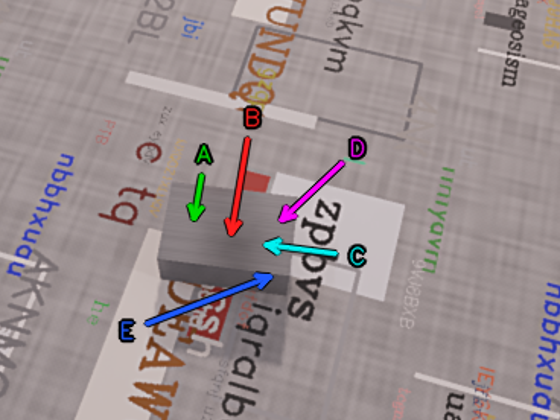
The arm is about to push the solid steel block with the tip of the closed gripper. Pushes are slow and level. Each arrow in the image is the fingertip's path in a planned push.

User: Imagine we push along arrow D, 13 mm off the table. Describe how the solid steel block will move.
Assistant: It slides, and turns clockwise by about 20° (seen from above).
